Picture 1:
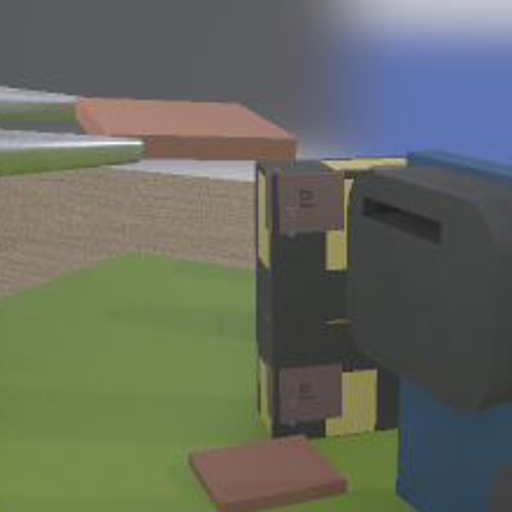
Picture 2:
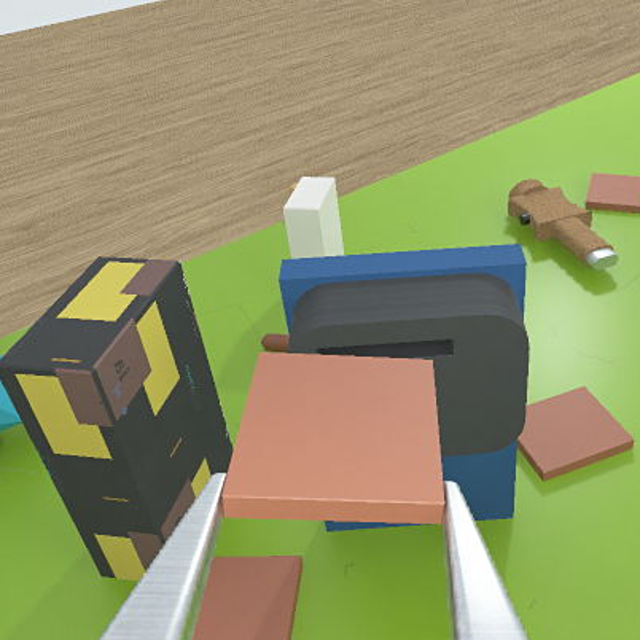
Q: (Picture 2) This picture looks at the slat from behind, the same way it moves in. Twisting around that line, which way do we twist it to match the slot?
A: Counterclockwise.

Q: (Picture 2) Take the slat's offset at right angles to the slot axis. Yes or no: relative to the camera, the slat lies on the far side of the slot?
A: No

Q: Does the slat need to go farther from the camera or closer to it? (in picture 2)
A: Farther from the camera, by 20.8 mm.

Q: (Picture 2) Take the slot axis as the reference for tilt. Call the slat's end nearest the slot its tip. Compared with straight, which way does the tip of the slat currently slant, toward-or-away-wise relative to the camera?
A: Away from the camera

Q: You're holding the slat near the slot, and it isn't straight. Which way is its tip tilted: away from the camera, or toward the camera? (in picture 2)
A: away

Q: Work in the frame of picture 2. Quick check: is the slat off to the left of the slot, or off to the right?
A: It's off to the left.

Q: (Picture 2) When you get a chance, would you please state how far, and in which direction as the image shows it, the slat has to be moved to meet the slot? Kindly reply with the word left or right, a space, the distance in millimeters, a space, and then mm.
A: right 8.2 mm

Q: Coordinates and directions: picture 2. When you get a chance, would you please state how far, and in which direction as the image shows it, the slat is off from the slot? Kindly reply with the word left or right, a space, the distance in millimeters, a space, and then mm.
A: left 8.2 mm
